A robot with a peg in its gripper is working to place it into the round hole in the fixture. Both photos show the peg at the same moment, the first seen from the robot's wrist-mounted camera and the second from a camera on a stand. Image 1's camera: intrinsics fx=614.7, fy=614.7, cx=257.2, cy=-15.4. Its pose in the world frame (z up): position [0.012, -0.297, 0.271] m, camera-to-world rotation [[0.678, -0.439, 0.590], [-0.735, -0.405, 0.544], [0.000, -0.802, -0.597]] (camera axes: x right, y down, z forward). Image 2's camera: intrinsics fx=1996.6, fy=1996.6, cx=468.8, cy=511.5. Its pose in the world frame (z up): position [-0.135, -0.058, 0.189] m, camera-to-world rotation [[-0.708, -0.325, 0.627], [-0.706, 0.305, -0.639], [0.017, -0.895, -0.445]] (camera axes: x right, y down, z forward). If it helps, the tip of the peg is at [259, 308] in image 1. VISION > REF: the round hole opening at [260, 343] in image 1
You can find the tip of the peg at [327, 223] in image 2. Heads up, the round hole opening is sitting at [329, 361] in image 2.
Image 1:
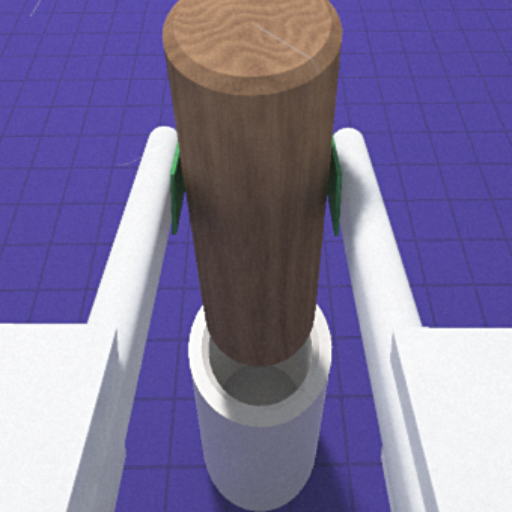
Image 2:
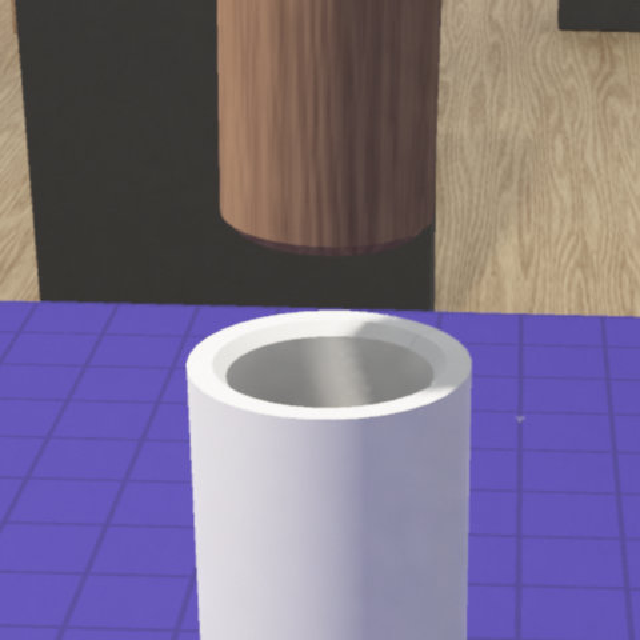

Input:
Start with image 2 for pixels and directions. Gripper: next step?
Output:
It's lined up and straight, so slide it straight in.
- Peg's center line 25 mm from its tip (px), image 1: [258, 262]
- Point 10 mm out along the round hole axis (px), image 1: [260, 327]
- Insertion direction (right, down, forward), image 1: [0.00, 0.80, 0.60]
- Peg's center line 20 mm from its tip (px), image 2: [329, 87]
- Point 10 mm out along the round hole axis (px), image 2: [328, 298]
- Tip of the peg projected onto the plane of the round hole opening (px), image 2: [329, 362]
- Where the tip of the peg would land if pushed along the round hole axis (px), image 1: [259, 343]
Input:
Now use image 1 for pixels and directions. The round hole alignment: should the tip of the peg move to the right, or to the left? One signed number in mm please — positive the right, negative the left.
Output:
0
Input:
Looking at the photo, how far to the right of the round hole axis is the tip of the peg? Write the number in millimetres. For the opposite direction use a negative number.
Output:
0
